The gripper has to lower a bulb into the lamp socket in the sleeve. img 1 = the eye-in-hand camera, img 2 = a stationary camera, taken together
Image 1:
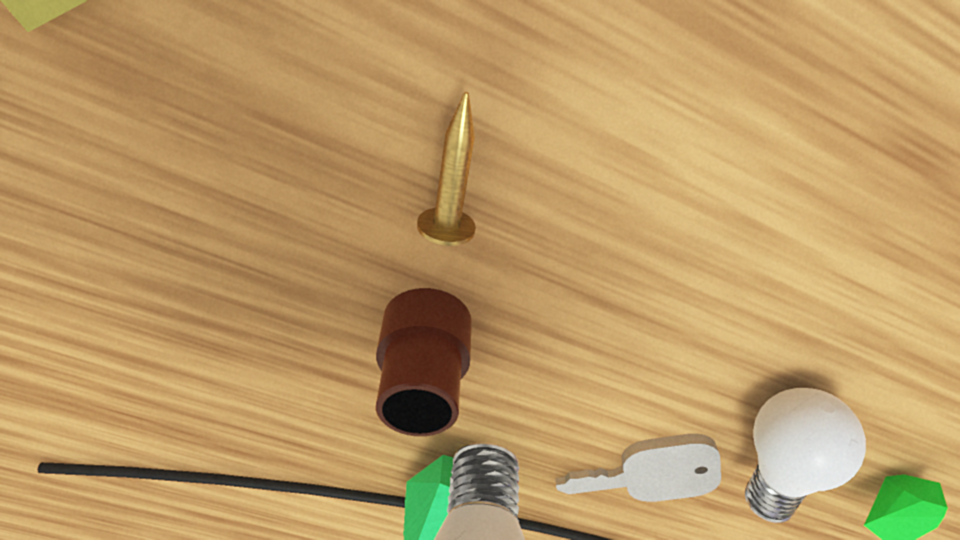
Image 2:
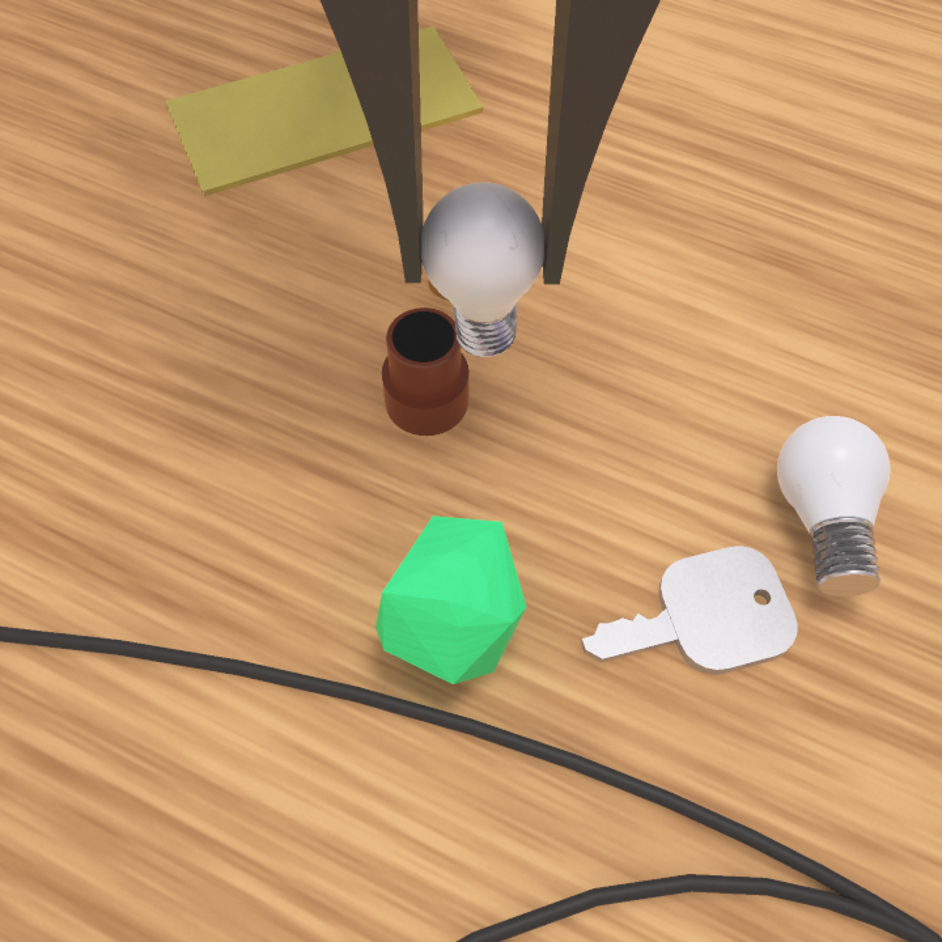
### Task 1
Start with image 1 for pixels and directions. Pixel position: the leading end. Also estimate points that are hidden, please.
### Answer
[485, 460]
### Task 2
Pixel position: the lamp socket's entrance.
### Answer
[417, 412]
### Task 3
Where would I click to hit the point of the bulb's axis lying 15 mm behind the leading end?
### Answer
[481, 529]
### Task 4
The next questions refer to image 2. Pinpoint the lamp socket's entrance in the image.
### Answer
[423, 336]
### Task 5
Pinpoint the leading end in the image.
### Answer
[486, 334]
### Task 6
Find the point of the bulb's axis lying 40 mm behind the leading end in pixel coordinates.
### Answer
[481, 212]
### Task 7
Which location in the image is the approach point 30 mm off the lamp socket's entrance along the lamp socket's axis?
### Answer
[419, 252]
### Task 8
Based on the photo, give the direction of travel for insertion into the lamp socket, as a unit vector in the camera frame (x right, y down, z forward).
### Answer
[-0.01, 0.48, 0.87]
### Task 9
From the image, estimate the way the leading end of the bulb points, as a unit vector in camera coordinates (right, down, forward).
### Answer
[0.04, 0.48, 0.87]
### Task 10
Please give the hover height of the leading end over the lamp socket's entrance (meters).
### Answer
0.0080 m
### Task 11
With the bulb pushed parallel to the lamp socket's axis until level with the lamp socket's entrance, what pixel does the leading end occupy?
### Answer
[485, 354]
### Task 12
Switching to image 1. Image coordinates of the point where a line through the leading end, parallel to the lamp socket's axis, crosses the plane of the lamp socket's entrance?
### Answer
[486, 428]
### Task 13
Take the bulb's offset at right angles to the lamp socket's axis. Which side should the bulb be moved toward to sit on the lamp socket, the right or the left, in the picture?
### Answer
left
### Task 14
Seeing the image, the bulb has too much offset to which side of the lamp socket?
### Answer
The right
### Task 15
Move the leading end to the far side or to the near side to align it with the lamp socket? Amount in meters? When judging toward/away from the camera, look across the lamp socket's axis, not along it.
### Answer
Near side, 0.0043 m
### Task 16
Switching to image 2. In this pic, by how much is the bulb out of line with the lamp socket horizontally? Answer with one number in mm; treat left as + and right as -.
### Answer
-14.6 mm
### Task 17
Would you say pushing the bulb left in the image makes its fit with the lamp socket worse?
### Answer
No
